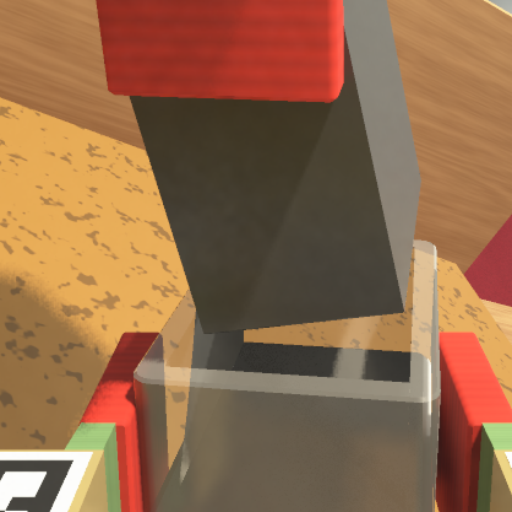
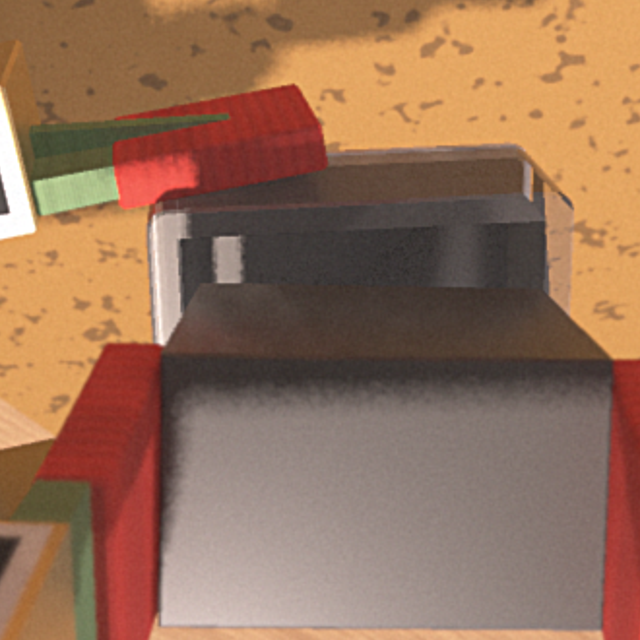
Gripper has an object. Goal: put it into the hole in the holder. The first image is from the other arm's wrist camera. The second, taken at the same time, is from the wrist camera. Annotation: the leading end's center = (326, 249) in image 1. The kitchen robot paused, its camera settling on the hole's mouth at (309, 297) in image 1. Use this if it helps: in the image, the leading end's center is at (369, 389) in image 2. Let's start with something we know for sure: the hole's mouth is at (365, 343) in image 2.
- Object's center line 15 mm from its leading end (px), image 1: (301, 146)

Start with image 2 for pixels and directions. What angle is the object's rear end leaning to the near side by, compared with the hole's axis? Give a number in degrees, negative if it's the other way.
13

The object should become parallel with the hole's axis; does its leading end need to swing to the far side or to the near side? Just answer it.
Near side
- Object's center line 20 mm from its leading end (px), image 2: (376, 436)

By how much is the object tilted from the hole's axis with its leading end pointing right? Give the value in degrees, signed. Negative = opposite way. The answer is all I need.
2

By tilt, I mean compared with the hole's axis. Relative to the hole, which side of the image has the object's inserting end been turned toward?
Right

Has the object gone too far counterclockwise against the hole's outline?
No

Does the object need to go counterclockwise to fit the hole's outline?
Yes
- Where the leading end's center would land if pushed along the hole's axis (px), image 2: (361, 362)
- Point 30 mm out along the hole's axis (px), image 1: (308, 81)

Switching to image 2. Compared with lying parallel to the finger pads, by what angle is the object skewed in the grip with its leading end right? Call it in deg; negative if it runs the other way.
-3

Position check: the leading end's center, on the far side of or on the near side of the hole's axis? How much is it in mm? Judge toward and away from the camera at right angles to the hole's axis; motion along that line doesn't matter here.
Far side, 2.2 mm
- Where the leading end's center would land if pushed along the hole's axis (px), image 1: (326, 299)
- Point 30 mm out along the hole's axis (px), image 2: (405, 466)
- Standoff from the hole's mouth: 7.4 mm
